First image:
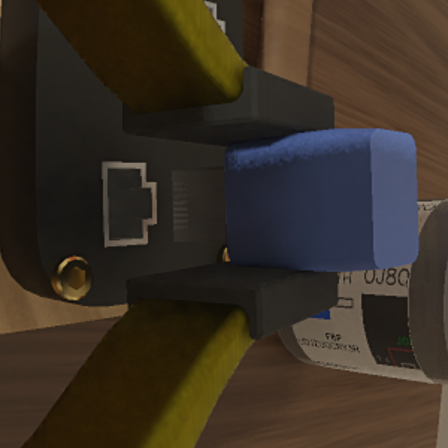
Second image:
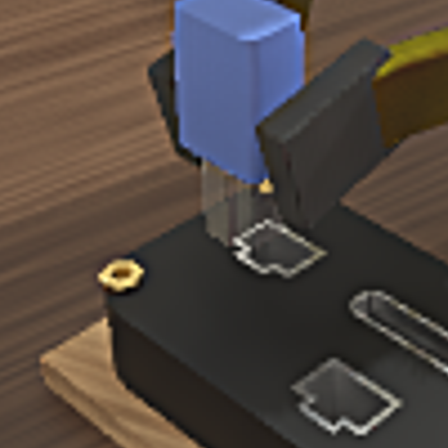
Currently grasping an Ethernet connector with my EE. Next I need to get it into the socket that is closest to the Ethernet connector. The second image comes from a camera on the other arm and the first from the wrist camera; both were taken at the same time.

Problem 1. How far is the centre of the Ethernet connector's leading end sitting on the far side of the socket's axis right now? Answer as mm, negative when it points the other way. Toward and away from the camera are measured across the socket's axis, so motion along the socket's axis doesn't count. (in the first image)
7
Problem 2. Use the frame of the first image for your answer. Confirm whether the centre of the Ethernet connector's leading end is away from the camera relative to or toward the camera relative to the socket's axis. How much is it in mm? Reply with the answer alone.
Away, 7 mm
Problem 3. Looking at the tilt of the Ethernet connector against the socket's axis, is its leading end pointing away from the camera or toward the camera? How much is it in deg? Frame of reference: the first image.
0°
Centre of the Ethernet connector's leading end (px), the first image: (187, 205)
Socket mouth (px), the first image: (125, 203)
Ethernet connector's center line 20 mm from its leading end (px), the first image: (277, 202)
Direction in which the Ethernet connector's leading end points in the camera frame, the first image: [-0.76, 0.02, 0.64]
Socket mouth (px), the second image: (278, 247)
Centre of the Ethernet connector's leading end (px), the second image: (243, 226)
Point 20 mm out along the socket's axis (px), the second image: (276, 150)
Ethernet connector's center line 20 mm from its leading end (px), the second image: (240, 124)
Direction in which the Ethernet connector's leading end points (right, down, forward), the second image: [-0.04, 0.84, 0.54]
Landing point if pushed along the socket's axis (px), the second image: (245, 264)
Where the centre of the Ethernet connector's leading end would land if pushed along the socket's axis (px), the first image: (158, 206)
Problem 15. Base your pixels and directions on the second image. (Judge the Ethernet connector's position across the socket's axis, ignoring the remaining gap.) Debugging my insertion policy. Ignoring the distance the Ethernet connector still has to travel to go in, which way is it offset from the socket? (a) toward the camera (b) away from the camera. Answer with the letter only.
a
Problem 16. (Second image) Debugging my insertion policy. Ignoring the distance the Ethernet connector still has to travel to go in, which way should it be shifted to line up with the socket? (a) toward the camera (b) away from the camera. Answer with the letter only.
b
